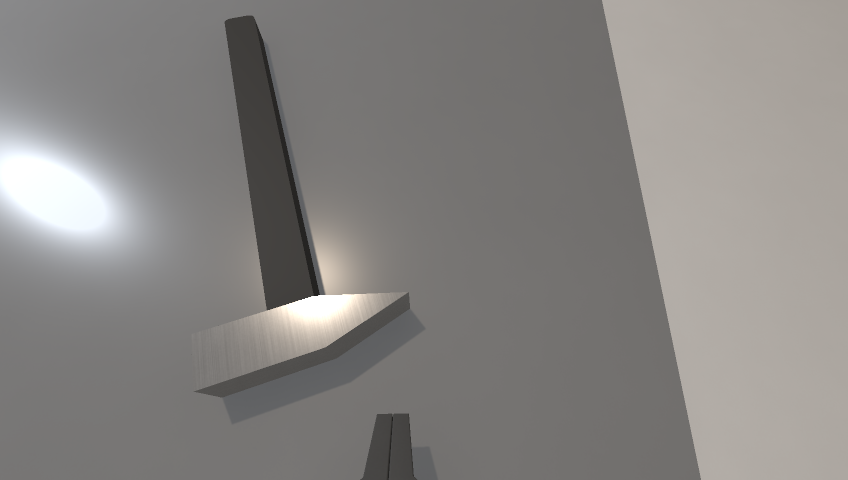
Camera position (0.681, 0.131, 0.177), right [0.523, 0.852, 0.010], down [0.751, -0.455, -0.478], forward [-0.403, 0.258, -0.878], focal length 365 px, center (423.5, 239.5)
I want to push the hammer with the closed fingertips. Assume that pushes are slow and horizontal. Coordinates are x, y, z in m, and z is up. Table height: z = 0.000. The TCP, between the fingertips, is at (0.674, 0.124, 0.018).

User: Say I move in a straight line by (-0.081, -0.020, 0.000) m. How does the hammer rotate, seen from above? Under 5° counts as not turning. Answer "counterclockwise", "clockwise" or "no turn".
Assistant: no turn
